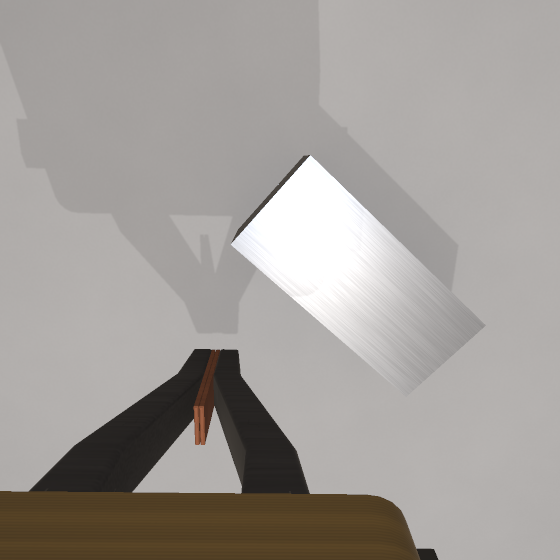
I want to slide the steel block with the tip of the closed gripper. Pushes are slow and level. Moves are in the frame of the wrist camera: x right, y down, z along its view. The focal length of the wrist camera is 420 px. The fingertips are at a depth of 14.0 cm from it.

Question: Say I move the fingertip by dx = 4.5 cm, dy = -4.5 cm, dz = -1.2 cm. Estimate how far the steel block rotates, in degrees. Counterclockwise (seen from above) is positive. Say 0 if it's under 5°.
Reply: -47
